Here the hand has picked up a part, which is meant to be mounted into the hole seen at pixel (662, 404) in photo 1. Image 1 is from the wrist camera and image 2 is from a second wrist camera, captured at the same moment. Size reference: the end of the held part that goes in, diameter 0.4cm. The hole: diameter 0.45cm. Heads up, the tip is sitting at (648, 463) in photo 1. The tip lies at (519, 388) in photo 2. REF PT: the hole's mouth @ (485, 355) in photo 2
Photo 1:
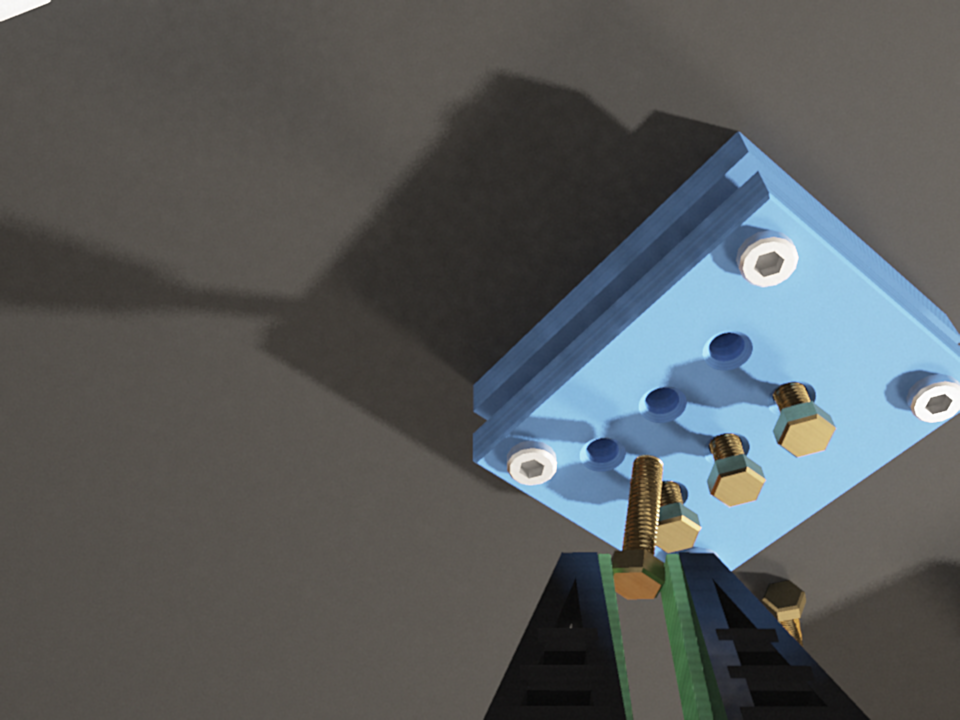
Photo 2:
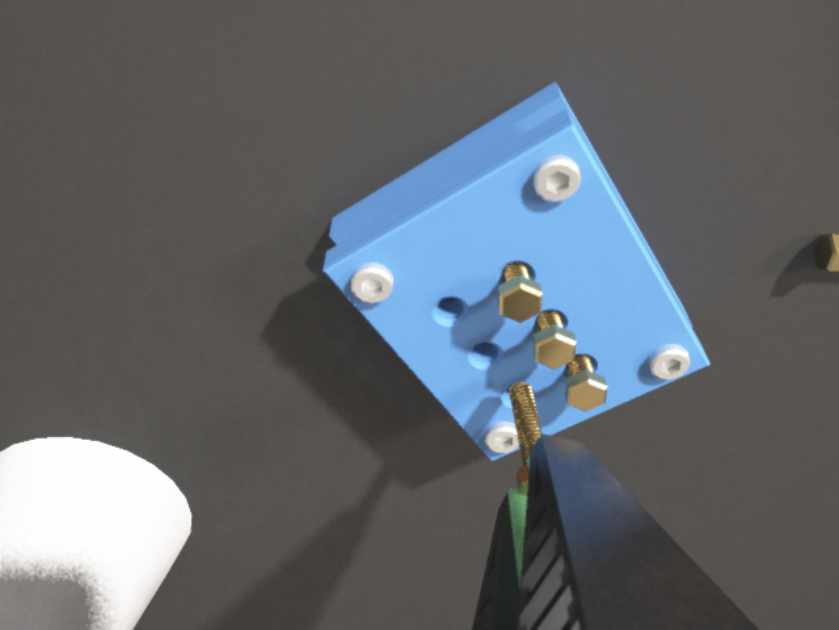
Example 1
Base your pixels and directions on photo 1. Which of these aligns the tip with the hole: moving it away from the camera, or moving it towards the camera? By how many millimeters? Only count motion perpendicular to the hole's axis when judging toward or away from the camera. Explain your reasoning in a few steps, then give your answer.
Photo 1: tip at (648, 463), hole at (662, 404)
Photo 2: tip at (519, 388), hole at (485, 355)
Let g be the gap along the axis, d the offset away from photo 1's camera, and s the offset to the right in photo 1
s ≈ -3.4 mm
In photo 1 it looks 7.0 mm out along the axis: 0.65 g + 0.76 d + 0.02 s = 7.0
In photo 2 it looks 5.0 mm across the axis (right is positive): 0.99 d + 0.17 s = 5.0
Solving: g = 4.3 mm, d = 5.6 mm
Answer: towards, 5.6 mm
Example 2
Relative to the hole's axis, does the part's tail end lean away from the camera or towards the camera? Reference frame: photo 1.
away
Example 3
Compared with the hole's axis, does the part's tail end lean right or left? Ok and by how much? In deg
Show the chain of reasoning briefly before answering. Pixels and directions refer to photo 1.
Tip at (648, 463)
10 mm back along its center line: (640, 527)
If it were straight, that would be at (659, 520)
The difference has a component of 19.8 px left
At about 8.34 px/mm, that's 19.8 / 8.34 = 2.4 mm
Its tail end leans asin(2.4 / 10) = 14° that way, so its tip points right
Answer: left, 14°
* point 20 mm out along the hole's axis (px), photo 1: (689, 518)
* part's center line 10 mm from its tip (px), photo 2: (530, 440)
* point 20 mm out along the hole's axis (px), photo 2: (495, 442)
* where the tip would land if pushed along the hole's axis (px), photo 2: (517, 371)
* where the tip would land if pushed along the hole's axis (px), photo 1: (643, 442)
